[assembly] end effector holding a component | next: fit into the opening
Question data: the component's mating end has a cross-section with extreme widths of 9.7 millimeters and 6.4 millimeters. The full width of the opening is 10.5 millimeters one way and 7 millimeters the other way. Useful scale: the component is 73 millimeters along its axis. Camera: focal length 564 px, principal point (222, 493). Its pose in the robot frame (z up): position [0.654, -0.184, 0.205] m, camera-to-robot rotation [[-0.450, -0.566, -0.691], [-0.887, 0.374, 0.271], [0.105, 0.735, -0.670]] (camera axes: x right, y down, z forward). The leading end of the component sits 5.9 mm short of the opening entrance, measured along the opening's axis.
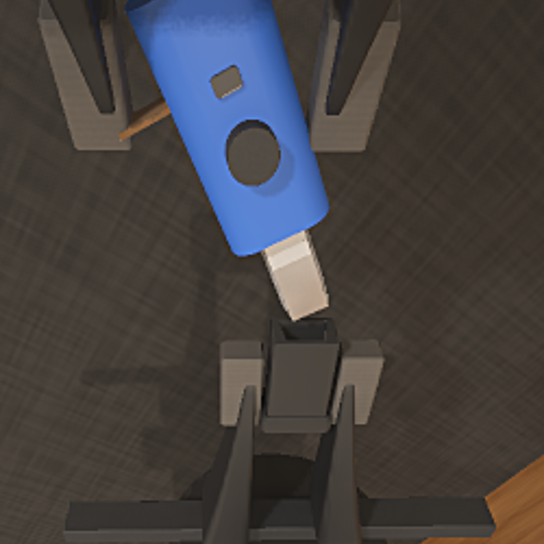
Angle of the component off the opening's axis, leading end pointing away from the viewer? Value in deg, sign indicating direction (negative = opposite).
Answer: 6
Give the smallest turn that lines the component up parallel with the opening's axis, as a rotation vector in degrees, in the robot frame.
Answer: [1, -1, -24]
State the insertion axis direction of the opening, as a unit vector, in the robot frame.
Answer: [-0.89, 0.45, -0.04]
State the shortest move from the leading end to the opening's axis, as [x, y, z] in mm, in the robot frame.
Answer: [0.0, 0.0, 0.2]
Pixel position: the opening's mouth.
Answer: (304, 330)
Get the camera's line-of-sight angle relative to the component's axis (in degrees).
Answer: 56 degrees
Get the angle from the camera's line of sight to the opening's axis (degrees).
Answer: 56 degrees
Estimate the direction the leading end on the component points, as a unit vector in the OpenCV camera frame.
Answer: [0.40, 0.56, 0.72]
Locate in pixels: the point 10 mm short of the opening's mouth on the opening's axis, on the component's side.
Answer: (310, 288)
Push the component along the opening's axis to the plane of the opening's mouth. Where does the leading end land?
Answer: (304, 329)
